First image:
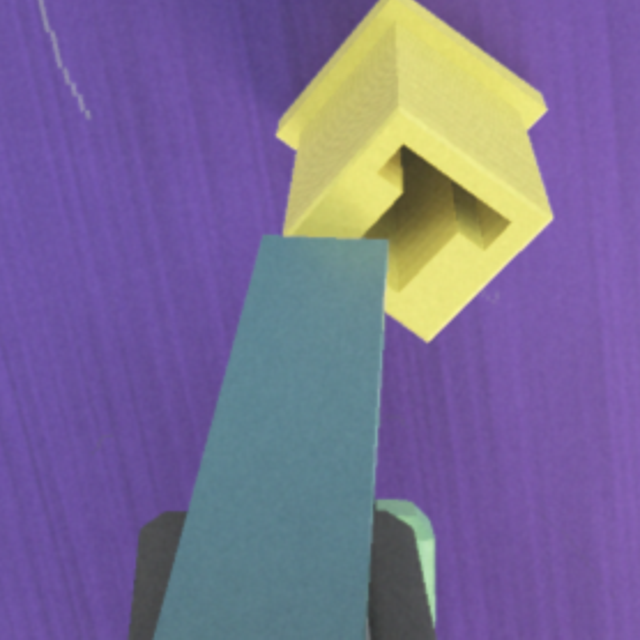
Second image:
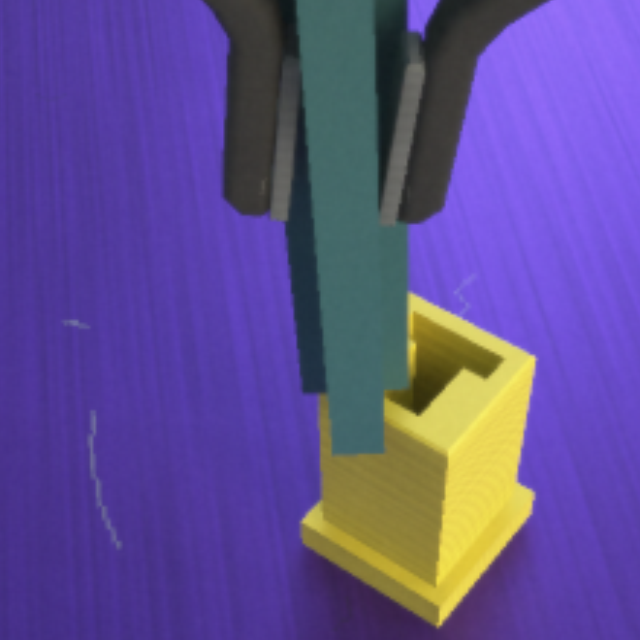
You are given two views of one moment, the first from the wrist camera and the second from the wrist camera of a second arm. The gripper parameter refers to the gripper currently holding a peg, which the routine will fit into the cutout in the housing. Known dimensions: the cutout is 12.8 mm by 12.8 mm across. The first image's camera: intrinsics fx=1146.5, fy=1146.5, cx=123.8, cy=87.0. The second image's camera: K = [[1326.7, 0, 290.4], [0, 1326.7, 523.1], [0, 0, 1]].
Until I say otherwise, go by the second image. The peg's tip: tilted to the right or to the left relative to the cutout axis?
right
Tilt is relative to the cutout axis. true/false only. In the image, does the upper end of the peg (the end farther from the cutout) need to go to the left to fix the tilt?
false
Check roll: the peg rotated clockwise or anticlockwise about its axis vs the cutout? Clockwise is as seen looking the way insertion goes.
anticlockwise
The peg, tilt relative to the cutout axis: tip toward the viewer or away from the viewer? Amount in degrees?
1° away
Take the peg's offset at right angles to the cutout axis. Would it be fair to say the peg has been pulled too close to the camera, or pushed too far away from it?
pulled
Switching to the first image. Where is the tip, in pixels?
(325, 290)
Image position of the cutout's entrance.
(413, 229)
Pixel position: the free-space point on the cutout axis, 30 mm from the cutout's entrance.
(424, 422)
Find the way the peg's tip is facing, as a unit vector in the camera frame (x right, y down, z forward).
[0.24, -0.35, 0.90]
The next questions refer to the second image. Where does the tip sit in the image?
(356, 411)
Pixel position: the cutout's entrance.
(427, 368)
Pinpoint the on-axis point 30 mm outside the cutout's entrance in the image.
(441, 158)
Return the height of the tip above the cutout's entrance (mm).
0.7
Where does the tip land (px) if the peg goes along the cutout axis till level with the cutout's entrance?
(356, 415)
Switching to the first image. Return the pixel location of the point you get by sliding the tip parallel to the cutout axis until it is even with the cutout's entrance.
(326, 287)
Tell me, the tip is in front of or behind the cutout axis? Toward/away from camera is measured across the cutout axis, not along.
behind
